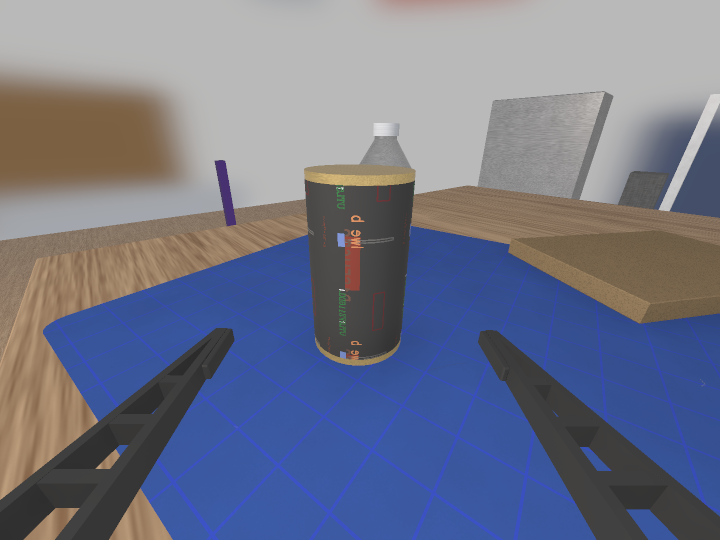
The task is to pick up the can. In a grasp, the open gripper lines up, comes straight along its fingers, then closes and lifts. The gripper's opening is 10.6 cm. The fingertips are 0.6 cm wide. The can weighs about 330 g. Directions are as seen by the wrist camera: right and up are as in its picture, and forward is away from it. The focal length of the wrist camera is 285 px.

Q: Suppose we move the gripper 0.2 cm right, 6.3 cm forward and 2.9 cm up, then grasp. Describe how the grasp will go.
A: It's held firmly, and lifts cleanly.
